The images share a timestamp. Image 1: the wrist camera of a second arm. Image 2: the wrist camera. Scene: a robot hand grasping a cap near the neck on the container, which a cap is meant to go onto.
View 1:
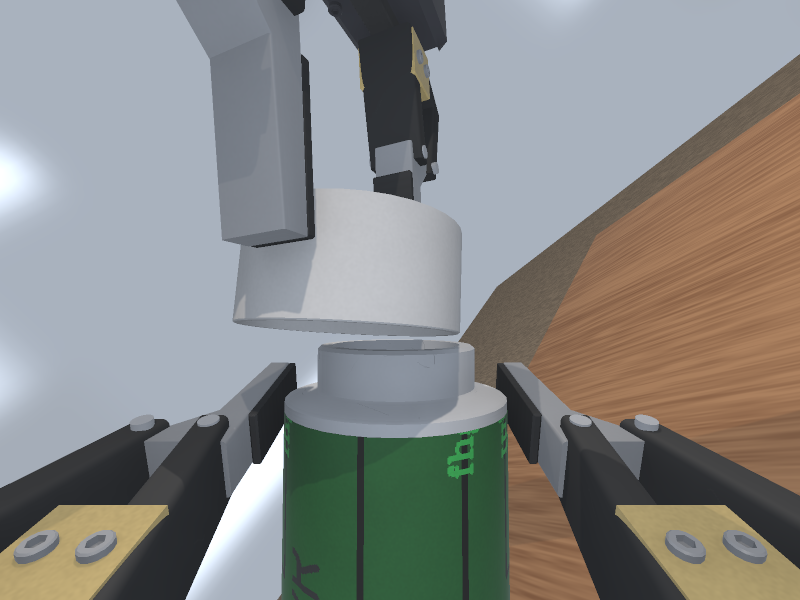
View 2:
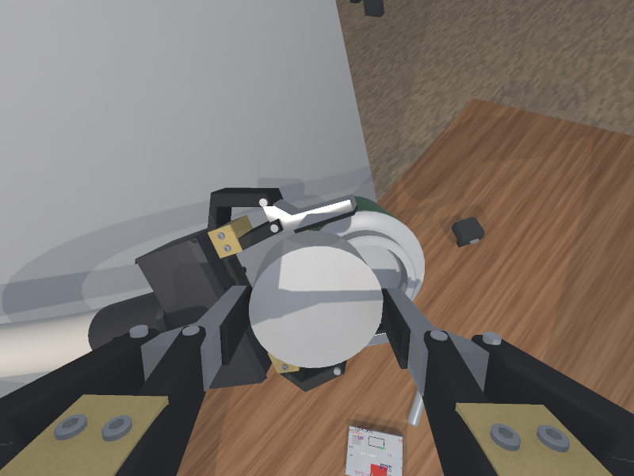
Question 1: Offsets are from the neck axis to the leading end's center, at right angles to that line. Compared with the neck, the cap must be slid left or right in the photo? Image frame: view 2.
Right
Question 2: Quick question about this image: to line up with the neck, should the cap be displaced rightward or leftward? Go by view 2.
It should be displaced rightward.
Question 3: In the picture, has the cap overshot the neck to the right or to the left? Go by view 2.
It has overshot to the left.
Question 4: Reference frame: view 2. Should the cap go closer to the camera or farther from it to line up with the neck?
Farther
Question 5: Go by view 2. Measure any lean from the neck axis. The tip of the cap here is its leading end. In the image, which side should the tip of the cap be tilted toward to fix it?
Right
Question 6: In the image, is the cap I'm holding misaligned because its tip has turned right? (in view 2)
No
